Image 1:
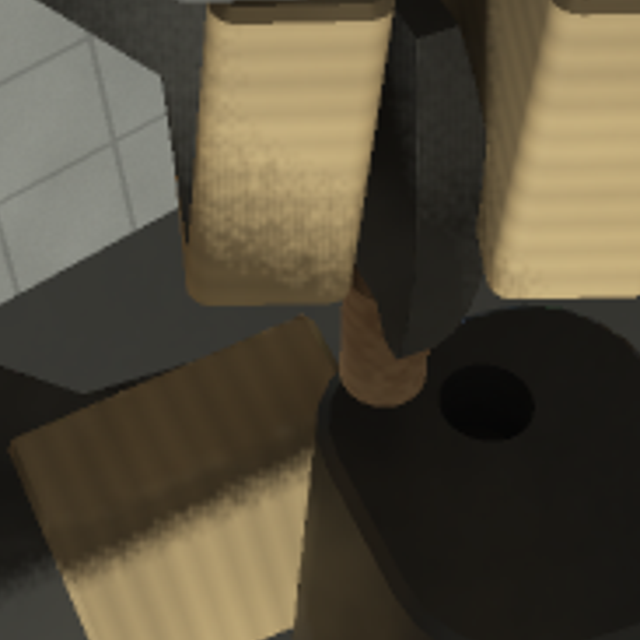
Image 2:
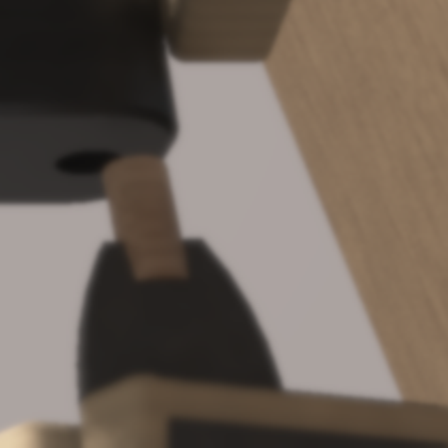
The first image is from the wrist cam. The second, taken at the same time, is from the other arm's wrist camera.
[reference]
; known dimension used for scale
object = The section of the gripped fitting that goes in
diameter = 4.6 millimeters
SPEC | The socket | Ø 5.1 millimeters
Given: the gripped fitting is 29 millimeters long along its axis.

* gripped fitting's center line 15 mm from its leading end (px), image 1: x=393, y=187
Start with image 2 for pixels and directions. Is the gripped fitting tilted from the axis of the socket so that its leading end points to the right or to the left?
left
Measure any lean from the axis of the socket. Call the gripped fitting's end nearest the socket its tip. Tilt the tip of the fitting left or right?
Right
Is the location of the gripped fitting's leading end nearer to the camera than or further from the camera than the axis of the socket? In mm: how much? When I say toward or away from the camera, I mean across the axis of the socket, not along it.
5 mm nearer
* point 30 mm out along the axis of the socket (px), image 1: x=560, y=15
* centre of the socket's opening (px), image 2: x=88, y=162
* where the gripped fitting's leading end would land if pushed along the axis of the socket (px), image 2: x=129, y=134
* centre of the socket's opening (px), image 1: x=486, y=402
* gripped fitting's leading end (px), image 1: x=382, y=374
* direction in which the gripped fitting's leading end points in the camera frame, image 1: [0.12, 0.70, 0.71]
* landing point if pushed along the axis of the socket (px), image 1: x=378, y=402
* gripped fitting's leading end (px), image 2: x=134, y=168
